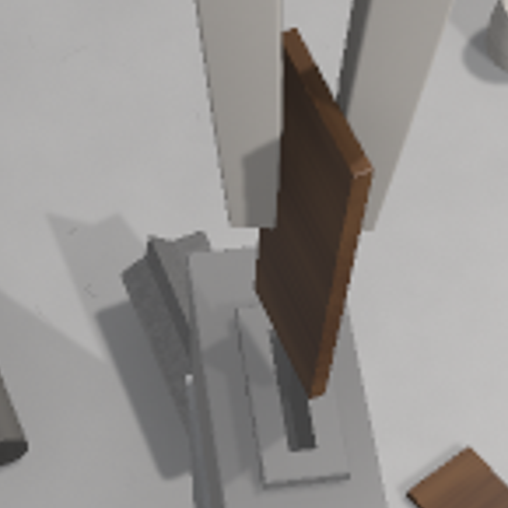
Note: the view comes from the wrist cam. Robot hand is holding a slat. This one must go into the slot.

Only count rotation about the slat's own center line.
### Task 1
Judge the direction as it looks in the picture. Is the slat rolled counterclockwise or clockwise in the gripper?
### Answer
counterclockwise

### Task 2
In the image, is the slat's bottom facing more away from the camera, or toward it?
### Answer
away
